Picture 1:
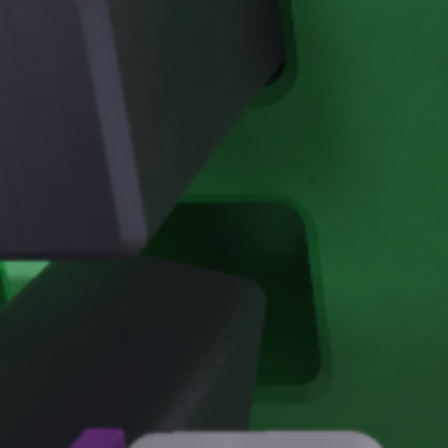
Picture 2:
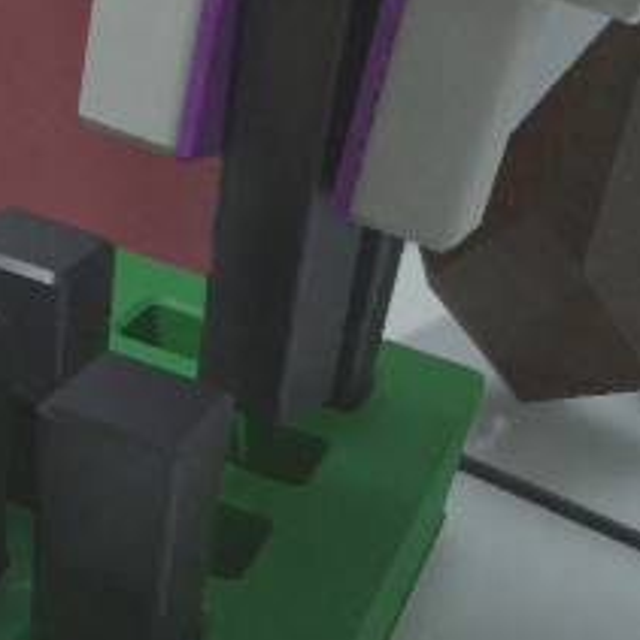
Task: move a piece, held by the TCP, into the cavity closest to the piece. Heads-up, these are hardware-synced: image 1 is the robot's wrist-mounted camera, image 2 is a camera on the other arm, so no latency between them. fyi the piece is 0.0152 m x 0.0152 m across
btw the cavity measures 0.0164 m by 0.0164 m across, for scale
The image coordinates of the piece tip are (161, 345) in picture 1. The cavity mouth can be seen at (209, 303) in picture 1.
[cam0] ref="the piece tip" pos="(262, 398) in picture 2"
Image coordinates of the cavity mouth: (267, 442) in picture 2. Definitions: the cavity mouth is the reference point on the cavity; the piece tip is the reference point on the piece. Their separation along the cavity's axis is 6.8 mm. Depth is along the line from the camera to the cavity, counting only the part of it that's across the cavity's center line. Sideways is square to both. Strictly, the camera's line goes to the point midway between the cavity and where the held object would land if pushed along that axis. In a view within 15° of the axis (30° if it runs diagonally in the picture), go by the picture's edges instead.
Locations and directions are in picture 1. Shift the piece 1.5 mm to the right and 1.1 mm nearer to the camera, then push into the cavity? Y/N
No. Swing the piece's back end 3.0 degrees to the right, pivoting on its tip. Roll it 13.7 degrees anticlockwise, as seen from its back end. Then make that move, and slide it straight in.

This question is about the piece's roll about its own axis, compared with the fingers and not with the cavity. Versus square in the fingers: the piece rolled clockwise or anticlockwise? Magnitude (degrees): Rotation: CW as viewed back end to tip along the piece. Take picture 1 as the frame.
13.8 degrees clockwise

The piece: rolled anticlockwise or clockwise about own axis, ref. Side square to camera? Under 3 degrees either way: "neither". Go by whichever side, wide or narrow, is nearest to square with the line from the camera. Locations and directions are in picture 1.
Anticlockwise
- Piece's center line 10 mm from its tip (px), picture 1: (111, 412)
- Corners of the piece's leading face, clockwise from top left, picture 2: (199, 394), (250, 369), (324, 401), (275, 429)
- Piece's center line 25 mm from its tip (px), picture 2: (288, 226)
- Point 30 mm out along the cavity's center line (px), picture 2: (303, 248)
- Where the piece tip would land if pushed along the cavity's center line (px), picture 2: (255, 438)
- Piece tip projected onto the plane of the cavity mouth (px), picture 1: (186, 304)
